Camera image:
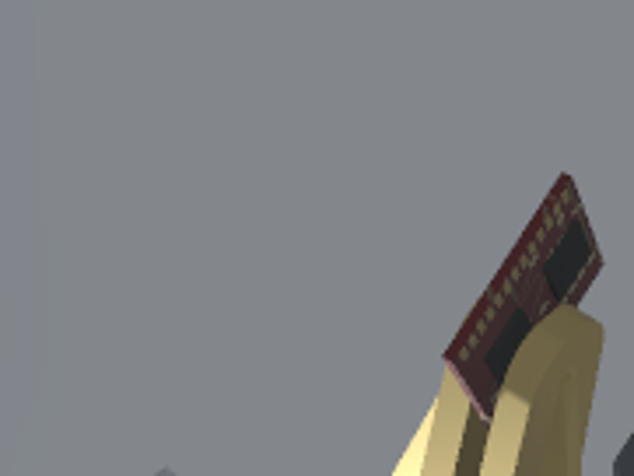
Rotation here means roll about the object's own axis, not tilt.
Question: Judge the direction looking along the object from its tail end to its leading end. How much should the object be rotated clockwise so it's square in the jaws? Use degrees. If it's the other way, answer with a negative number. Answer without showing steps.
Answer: -4
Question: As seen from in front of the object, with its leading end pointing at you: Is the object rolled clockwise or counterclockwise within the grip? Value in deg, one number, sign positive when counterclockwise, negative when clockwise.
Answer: 4
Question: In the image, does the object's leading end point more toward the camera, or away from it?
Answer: Toward
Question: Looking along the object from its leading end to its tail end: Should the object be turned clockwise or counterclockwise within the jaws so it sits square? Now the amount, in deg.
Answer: Clockwise, 4°
